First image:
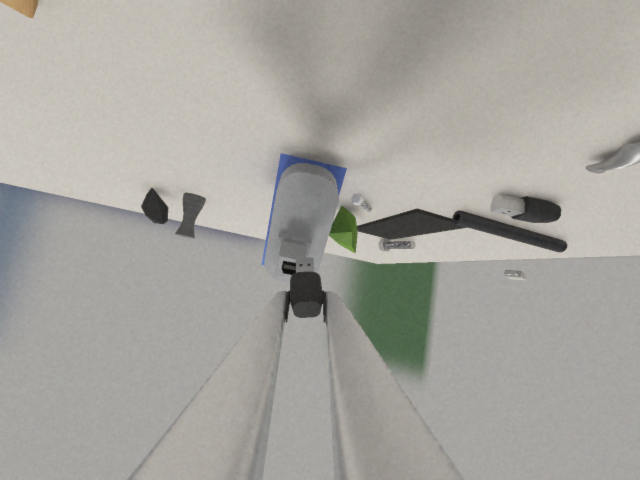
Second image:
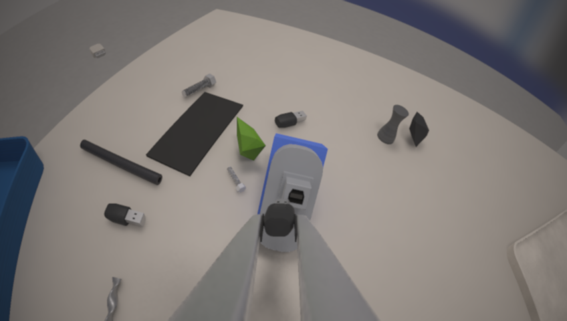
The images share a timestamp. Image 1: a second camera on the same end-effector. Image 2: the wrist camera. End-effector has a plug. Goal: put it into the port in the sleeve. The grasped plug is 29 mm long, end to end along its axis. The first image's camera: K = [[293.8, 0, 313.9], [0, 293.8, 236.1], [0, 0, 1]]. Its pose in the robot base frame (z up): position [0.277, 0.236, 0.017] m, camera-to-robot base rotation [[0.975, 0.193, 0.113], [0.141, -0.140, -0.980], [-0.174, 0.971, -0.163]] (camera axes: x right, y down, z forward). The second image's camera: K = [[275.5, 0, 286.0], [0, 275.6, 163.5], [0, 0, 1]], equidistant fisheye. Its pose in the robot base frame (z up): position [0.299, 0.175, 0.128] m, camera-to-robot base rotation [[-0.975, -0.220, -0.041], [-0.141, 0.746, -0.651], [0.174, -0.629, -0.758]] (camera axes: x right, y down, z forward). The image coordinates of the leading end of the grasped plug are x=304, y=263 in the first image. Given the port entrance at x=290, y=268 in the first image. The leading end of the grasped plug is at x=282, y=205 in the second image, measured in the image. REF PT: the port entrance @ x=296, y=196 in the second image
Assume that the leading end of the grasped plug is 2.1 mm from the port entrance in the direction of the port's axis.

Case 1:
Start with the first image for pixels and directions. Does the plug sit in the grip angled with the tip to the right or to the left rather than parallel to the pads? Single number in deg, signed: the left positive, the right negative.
4
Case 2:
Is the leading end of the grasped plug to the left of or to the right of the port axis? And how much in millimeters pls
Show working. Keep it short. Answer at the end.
Tip at x=304, y=263, port at x=290, y=268
Gap along the axis ≈ 2.1 mm
Pushed straight in, it lands at x=304, y=261
Its miss has a component of 13.8 px to the right
Scale that way ≈ 2.11 px/mm
Offset = 13.8 / 2.11 = 6.5 mm
Answer: right, 6.5 mm
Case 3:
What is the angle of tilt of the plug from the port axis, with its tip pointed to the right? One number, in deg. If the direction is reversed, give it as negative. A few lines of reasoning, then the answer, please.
Tip at x=304, y=263
20 mm back along its center line: x=306, y=293
If it were straight, that would be at x=303, y=292
The difference has a component of 3.1 px to the right
At about 2.46 px/mm, that's 3.1 / 2.46 = 1.3 mm
Its back end leans asin(1.3 / 20) = 4° that way, so its tip points to the left
Answer: -4
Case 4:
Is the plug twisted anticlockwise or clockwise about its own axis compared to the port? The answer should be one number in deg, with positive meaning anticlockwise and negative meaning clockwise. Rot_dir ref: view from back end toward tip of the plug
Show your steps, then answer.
Across its tip, its midline runs from x=295, y=264 to x=313, y=263
Matched to the port, that would run from x=296, y=262 to x=312, y=265
So it's rolled about 13° anticlockwise
Answer: 13
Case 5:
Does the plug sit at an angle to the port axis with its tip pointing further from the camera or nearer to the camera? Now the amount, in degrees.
nearer, 1°
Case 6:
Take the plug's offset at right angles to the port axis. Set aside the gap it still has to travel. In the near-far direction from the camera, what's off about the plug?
It's too near the camera.
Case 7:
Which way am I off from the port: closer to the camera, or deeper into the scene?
Closer to the camera.
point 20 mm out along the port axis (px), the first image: x=286, y=296
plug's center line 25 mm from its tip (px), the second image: x=278, y=223
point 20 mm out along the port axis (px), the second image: x=297, y=209
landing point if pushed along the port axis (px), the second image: x=282, y=204
